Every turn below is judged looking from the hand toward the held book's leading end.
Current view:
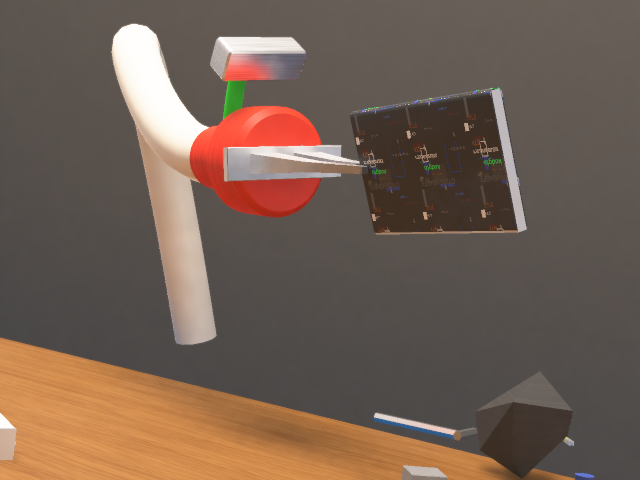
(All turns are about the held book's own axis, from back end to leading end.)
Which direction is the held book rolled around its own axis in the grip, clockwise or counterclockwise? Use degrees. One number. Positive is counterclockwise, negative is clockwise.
-11
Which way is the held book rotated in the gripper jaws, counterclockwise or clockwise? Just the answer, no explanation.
Clockwise
